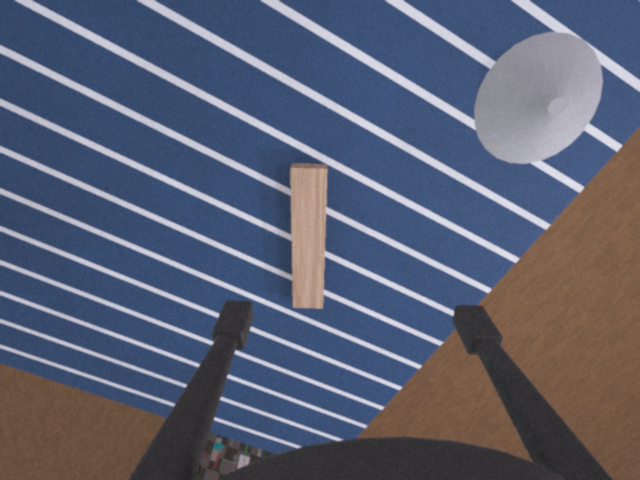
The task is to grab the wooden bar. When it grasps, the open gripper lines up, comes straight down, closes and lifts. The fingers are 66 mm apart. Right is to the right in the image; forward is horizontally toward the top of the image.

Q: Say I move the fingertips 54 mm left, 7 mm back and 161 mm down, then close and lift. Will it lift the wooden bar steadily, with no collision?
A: No.

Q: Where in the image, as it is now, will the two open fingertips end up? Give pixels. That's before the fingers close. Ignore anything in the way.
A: (222, 181) and (309, 183)

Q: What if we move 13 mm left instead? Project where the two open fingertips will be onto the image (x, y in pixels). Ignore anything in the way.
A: (215, 309) and (414, 312)

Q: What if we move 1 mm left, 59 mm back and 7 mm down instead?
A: (266, 409) and (421, 412)
